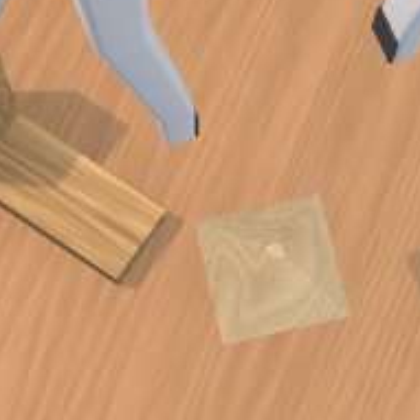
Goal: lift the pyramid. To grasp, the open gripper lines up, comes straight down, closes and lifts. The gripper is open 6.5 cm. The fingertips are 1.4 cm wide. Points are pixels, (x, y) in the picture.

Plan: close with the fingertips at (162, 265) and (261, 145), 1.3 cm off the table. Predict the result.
The fingers miss it, and close on air.
